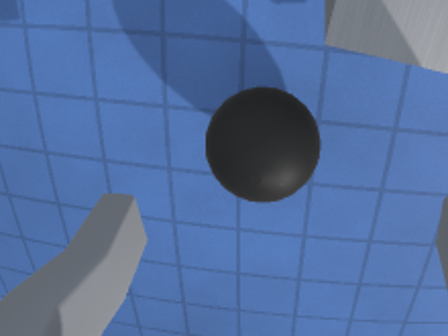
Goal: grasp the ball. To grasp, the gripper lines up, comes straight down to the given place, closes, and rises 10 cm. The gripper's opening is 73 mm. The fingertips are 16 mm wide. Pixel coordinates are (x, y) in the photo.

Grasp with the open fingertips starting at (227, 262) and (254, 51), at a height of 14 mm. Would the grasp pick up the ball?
Yes.
